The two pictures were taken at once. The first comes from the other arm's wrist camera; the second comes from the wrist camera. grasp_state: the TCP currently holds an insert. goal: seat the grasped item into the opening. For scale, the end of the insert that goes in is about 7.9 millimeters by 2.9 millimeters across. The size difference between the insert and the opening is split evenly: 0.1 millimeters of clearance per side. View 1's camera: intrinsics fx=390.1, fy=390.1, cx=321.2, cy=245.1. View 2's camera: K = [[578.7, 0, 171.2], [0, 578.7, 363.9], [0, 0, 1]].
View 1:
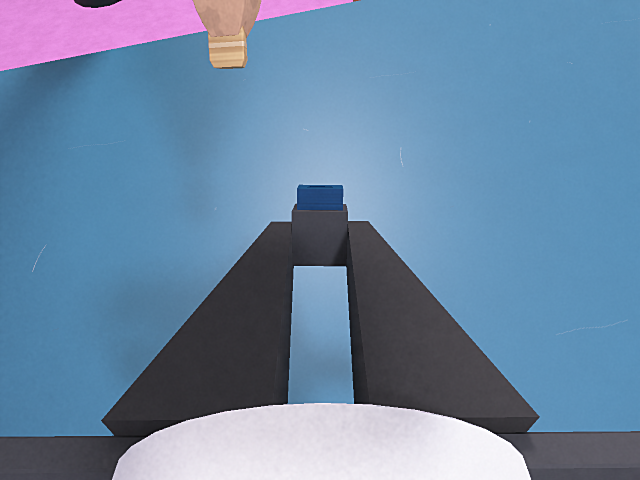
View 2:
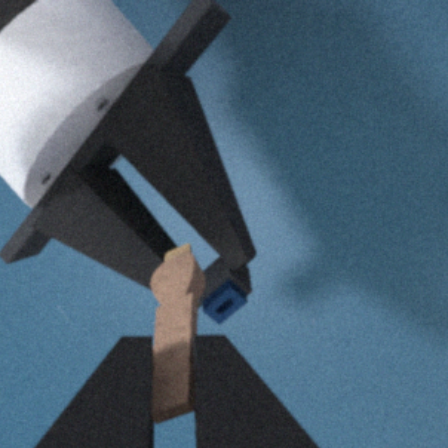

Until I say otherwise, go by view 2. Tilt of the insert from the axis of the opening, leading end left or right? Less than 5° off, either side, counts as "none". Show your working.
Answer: Leading end at (179, 250)
50 mm back along its center line: (174, 366)
If it were straight, that would be at (174, 366)
The difference has a component of 0.0 px right
At about 4.69 px/mm, that's 0.0 / 4.69 = 0.0 mm
Its tail end leans asin(0.0 / 50) = 0° that way
Answer: none

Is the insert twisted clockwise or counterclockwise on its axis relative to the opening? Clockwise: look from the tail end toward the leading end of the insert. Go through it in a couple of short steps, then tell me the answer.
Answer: Across its leading end, its midline runs from (169, 255) to (190, 246)
Matched to the opening, that would run from (172, 258) to (187, 243)
So it's rolled about 20° clockwise
Answer: Clockwise

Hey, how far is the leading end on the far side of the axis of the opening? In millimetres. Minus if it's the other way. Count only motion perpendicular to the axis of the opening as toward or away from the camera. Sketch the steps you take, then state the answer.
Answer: View 2: leading end at (179, 250), opening at (224, 306)
View 1: leading end at (230, 67), opening at (320, 186)
Let g be the gap along the axis, d the offset away from view 2's camera, and s the offset to the right in view 2
s ≈ -13.8 mm
In view 2 it looks -16.4 mm out along the axis: 0.56 g + 0.83 d + 0.05 s = -16.4
In view 1 it looks 23.2 mm out along the axis: 0.99 g + 0.1 d + 0.1 s = 23.2
Solving: g = 28.7 mm, d = -38.3 mm
Answer: -38.3

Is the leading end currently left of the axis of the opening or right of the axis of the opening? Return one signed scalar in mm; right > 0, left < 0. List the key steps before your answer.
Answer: Leading end at (179, 250), opening at (224, 306)
Gap along the axis ≈ 28.6 mm
Pushed straight in, it lands at (182, 206)
Its miss has a component of 40.8 px left
Scale that way ≈ 2.97 px/mm
Offset = 40.8 / 2.97 = 13.7 mm
Answer: -13.7
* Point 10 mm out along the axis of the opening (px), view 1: (320, 153)
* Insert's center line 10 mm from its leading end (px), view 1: (227, 10)
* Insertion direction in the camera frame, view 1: [-0.01, 0.96, 0.28]
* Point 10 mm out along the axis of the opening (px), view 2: (225, 323)
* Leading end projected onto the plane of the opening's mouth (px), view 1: (238, 209)
